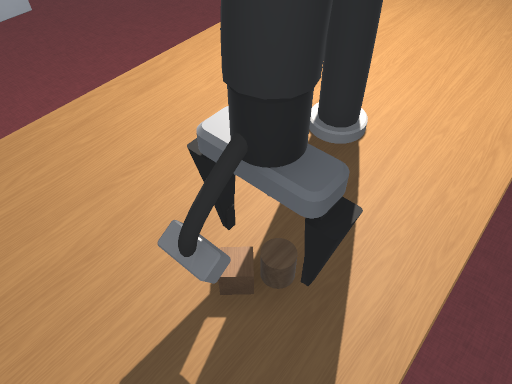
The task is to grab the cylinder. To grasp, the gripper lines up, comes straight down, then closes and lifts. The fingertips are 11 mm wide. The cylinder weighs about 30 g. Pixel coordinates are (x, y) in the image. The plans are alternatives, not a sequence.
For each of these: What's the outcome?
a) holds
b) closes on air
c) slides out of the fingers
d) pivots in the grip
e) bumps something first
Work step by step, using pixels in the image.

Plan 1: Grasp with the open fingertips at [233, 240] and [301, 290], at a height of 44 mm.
Way in: clear.
Between the pads: nothing. They close 3 mm short of it.
Answer: b

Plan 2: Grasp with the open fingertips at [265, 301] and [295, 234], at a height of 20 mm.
Way in: clear.
The fingers overlap it by 21 mm from their tips.
Width at the pads: 38 mm
Once gripped, the pads press on it head-on.
Weight: about 30 g
Center of mass: [278, 263], 4 mm horizontally from the middle of where it's gripped
The pads can hold that.
Answer: a

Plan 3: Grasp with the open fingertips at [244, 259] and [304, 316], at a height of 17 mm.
Way in: a finger hits the wooden cube at [240, 251].
Answer: e

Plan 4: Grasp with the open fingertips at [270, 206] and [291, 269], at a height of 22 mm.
Way in: a finger hits the cylinder at [296, 259].
Answer: e
